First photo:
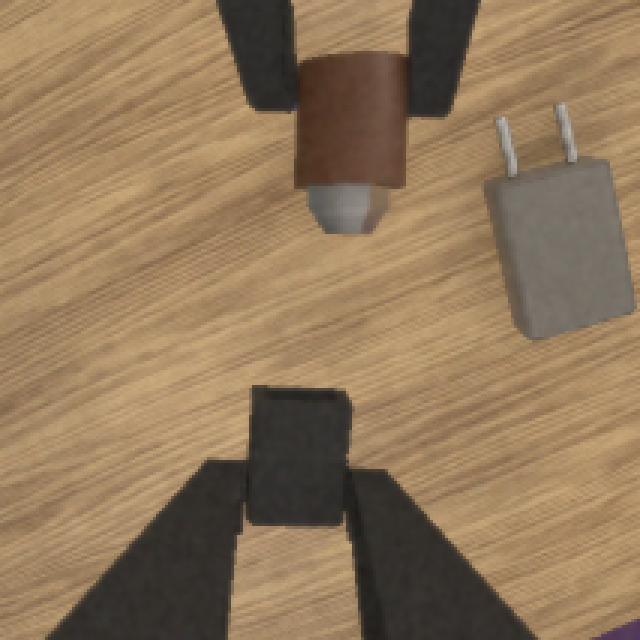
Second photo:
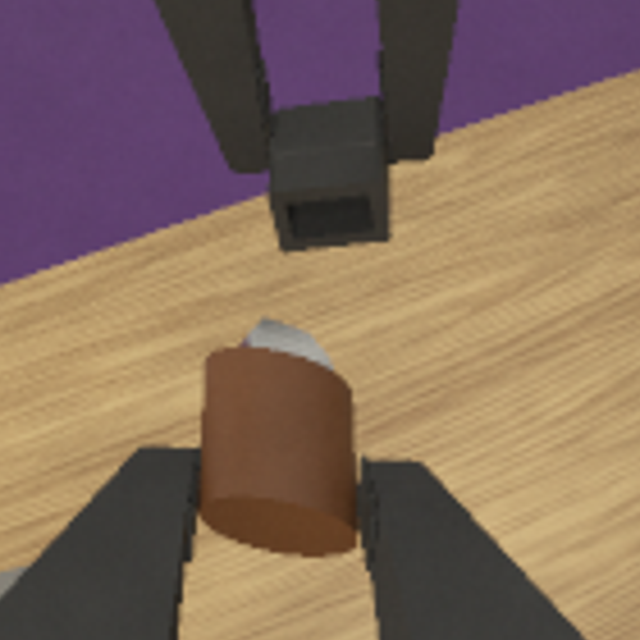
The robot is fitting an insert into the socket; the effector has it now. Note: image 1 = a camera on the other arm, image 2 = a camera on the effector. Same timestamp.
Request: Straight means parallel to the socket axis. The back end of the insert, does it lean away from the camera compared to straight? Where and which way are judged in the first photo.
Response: Yes
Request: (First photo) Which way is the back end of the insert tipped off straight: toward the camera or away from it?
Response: The back end is tipped away from the camera.
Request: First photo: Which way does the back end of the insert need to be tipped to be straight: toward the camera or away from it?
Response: The back end needs to be tipped toward the camera.
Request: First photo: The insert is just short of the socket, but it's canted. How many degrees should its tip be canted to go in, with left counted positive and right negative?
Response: +2.5°
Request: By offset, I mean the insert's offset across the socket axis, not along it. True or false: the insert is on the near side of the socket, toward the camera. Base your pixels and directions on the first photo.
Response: True
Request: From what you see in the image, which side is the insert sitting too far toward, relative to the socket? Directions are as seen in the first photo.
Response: The right
